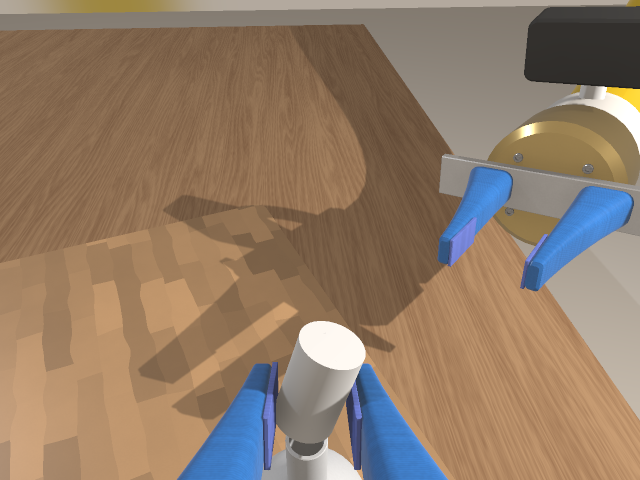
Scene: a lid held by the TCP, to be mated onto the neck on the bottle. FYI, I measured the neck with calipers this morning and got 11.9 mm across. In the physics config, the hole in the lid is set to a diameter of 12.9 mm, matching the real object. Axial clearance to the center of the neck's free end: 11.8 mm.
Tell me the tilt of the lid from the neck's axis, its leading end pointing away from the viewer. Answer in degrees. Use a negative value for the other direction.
-7
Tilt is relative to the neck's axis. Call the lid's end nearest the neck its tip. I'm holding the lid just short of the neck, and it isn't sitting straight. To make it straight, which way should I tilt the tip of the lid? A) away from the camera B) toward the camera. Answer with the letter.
A
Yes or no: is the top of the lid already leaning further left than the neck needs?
no
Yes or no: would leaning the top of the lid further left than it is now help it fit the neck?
yes
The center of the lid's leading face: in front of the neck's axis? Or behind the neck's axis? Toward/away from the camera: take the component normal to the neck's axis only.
in front
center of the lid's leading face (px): [303, 416]
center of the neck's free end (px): [306, 439]
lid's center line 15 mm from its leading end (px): [319, 376]
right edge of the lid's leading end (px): [333, 422]
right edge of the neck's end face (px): [328, 438]
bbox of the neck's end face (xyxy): [285, 420, 328, 459]
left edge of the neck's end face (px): [285, 439]
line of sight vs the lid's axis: 43°
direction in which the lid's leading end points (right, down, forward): [-0.27, 0.84, 0.47]
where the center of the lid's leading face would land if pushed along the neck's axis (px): [304, 442]
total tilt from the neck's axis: 17°
